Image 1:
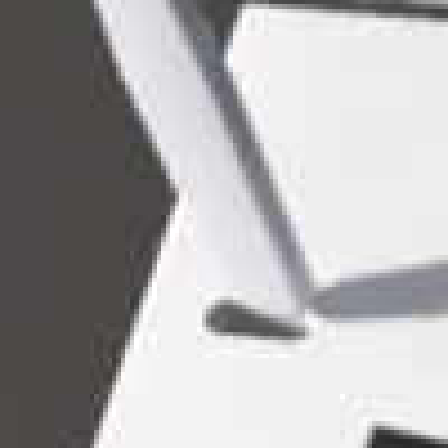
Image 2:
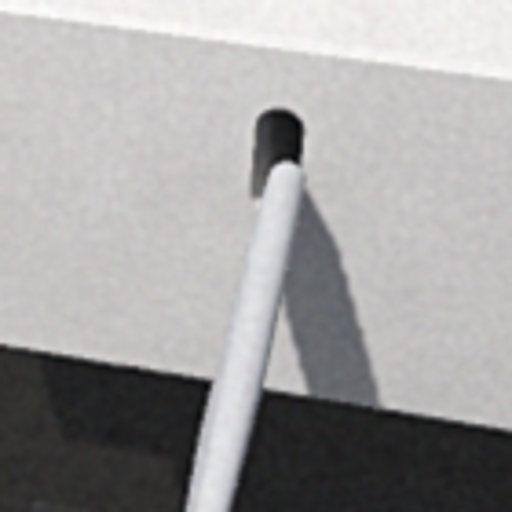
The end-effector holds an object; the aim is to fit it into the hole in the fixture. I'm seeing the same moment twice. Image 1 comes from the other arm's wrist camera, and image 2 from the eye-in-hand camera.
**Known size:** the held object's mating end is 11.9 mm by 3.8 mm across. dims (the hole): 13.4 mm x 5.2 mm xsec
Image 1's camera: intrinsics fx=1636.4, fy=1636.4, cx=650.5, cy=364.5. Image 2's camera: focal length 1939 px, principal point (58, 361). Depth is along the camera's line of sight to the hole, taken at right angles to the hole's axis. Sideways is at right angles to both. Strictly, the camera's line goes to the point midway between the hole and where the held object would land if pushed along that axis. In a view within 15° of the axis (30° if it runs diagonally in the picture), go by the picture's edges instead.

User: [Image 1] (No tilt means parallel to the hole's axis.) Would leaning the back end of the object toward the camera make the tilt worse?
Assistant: No

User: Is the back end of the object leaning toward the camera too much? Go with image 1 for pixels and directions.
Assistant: No

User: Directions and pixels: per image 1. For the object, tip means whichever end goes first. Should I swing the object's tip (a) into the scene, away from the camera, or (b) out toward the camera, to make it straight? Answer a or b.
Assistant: a

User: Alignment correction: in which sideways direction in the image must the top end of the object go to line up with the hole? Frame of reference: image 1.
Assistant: Right

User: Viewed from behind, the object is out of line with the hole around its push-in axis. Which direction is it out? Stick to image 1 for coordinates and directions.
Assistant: Clockwise

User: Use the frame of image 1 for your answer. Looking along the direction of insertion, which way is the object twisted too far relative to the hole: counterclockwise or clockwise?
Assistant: clockwise

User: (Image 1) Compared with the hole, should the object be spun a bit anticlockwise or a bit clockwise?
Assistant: anticlockwise

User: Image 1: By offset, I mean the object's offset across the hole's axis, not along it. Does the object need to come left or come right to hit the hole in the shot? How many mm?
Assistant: Left, 2.6 mm
